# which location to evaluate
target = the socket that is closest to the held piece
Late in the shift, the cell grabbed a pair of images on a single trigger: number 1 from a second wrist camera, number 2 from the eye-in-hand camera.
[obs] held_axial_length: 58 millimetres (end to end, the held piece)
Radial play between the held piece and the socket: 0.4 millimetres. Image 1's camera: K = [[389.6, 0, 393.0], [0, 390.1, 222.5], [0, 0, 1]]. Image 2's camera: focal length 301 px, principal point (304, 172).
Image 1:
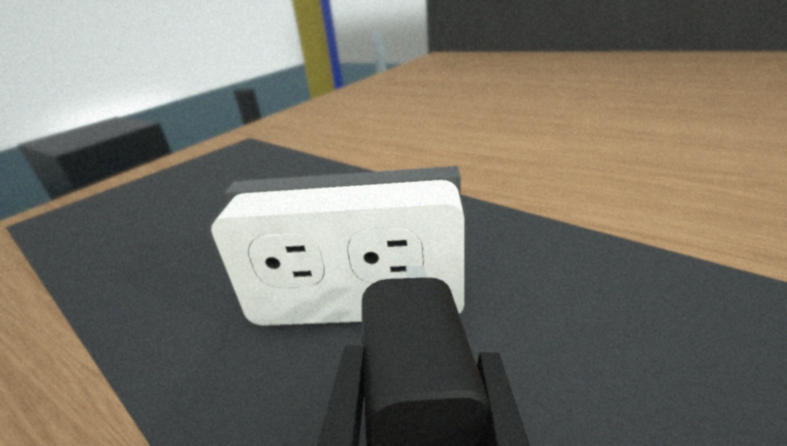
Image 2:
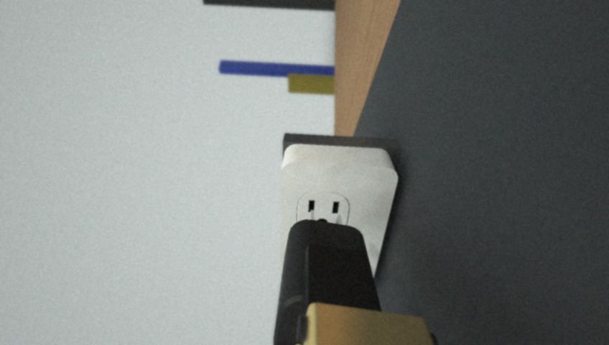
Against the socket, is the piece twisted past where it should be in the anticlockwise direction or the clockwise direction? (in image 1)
clockwise
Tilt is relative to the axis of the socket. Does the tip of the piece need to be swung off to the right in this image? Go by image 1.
Yes.
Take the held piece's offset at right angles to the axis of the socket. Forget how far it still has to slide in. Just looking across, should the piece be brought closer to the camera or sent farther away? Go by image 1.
farther away
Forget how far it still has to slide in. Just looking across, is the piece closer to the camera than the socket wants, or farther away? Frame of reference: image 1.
closer
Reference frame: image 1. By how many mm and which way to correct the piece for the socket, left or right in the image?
5.8 mm left
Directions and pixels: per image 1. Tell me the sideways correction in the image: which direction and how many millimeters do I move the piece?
Left, 5.8 mm
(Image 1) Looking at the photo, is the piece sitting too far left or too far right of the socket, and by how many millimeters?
Too far right, 5.8 mm
